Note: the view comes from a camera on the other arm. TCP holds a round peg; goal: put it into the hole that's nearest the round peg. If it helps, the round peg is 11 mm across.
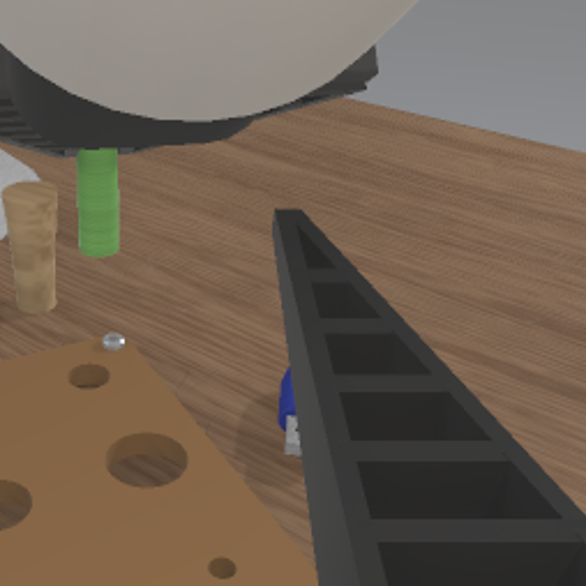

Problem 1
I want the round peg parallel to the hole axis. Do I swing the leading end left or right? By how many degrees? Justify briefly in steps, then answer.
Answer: Leading end at [98, 248]
20 mm back along its center line: [97, 181]
If it were straight, that would be at [97, 182]
The difference has a component of 0.6 px right
At about 3.73 px/mm, that's 0.6 / 3.73 = 0.2 mm
Its back end leans asin(0.2 / 20) = 1° that way, so its leading end points left
So: Right, 1°
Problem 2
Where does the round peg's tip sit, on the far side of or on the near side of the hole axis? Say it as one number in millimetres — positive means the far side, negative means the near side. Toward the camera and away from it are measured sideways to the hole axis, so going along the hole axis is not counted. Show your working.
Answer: Leading end at [98, 248], hole at [88, 376]
Gap along the axis ≈ 42.8 mm
Pushed straight in, it lands at [102, 375]
Its miss has a component of 0.3 px to the far side
Scale that way ≈ 1.96 px/mm
Offset = 0.3 / 1.96 = 0.2 mm
So: 0.2
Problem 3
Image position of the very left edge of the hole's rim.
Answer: [67, 376]
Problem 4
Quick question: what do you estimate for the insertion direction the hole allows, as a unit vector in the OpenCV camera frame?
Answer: [0.01, 0.89, 0.45]
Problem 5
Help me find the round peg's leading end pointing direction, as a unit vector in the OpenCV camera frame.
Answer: [0.00, 0.90, 0.44]
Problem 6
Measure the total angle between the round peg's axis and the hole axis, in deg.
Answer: 1°
